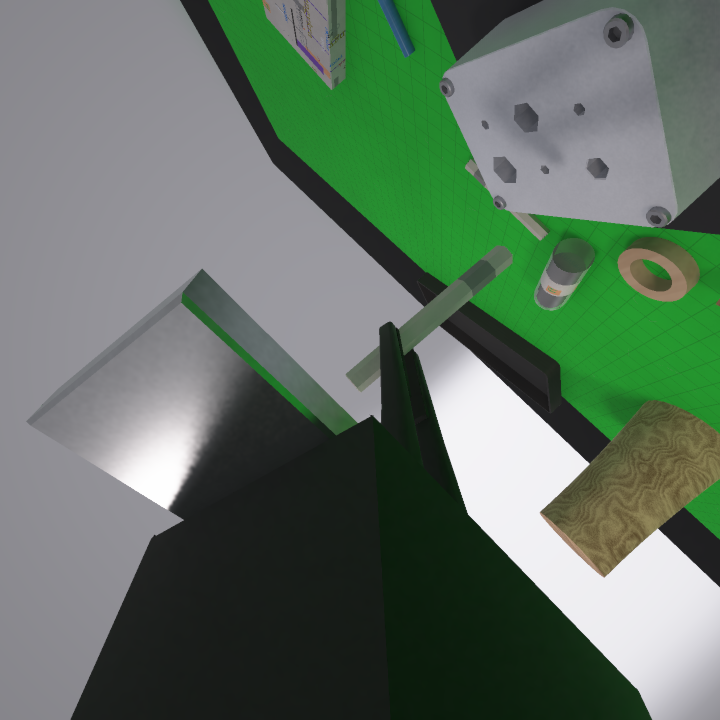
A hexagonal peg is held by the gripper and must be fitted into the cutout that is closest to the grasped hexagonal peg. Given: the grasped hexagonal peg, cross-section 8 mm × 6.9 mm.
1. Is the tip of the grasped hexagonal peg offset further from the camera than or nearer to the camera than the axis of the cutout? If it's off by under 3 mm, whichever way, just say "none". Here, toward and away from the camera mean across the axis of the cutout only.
Further
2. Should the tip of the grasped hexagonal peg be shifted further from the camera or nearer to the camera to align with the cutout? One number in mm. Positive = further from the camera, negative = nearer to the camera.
-5
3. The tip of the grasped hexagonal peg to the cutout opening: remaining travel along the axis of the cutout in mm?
39 mm
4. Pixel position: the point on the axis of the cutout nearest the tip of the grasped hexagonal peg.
[510, 247]
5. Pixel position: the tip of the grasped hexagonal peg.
[505, 253]
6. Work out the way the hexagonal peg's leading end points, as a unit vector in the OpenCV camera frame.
[0.76, -0.65, 0.05]
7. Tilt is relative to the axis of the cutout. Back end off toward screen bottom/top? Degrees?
Toward screen top, 2°
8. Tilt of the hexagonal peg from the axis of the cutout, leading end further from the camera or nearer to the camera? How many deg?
1° further
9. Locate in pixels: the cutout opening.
[596, 169]
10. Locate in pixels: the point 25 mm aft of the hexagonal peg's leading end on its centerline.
[449, 300]
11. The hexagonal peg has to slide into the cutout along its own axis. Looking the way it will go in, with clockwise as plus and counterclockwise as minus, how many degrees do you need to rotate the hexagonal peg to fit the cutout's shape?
+5°
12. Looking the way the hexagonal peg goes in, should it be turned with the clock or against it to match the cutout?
With it
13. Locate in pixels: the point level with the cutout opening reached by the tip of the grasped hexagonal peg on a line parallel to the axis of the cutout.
[588, 177]
